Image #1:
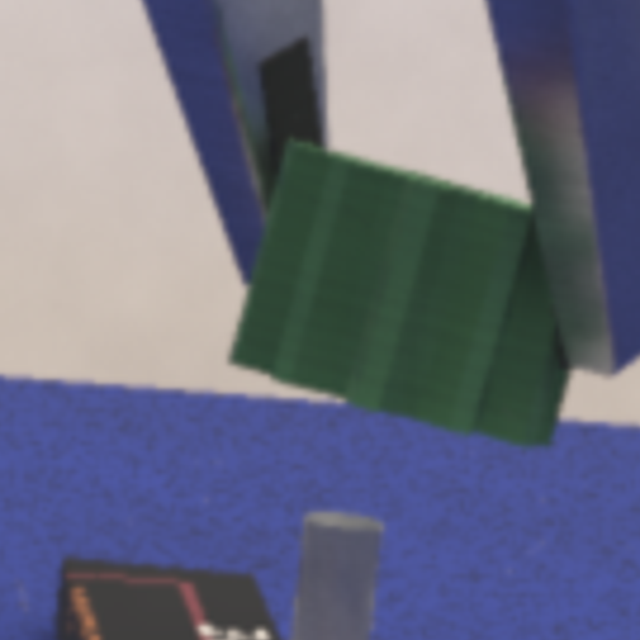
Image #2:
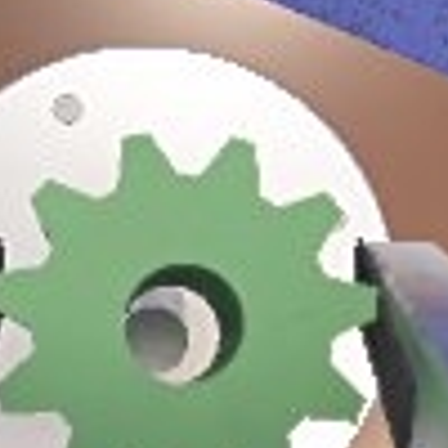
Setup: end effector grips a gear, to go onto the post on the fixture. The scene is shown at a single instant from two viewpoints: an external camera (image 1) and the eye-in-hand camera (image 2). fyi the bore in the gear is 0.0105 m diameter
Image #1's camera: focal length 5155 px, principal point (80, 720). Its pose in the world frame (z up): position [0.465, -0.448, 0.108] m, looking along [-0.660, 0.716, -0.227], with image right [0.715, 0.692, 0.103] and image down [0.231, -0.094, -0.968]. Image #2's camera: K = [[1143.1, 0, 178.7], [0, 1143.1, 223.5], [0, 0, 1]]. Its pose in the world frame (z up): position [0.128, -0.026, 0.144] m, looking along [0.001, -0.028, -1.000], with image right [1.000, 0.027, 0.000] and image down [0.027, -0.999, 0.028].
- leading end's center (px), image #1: (387, 403)
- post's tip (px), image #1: (343, 520)
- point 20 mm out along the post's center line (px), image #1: (366, 330)
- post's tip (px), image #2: (153, 340)
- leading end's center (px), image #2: (170, 334)
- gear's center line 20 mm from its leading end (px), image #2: (182, 325)
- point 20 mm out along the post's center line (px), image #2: (148, 366)
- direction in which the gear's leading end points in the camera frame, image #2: [-0.06, 0.14, 0.99]
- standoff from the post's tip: 12.7 mm
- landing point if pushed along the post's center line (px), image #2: (170, 321)
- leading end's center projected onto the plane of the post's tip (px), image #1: (373, 523)
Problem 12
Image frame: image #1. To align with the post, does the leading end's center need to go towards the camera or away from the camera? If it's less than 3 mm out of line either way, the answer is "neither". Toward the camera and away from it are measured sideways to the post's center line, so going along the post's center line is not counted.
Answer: neither
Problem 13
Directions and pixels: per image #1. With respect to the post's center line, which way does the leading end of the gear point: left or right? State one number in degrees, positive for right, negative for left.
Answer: -8.8
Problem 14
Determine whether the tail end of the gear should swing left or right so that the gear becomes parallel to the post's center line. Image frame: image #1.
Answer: left
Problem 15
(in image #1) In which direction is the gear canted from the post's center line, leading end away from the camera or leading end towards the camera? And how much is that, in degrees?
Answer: towards, 5.4°
